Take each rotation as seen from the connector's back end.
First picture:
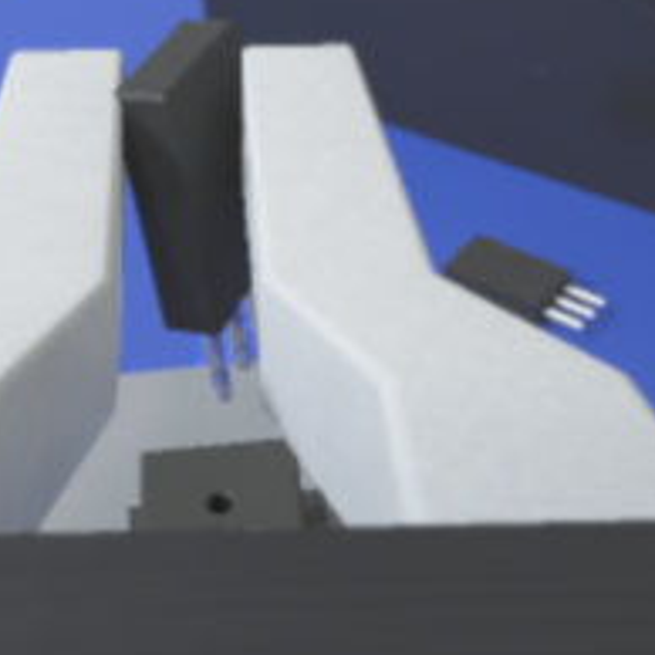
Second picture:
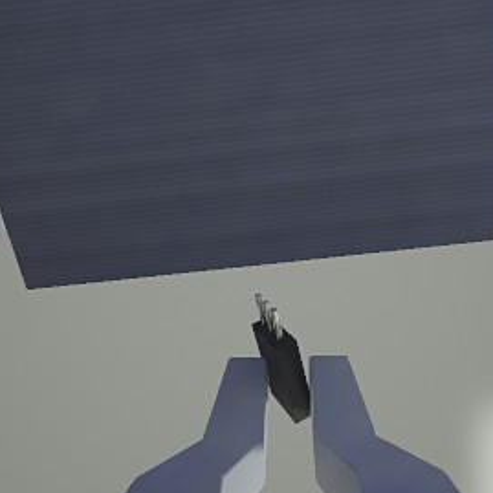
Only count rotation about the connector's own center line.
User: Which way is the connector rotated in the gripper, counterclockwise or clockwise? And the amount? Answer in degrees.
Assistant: clockwise, 27°

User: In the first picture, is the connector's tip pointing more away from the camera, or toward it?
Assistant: away

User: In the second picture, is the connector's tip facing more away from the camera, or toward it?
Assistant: toward
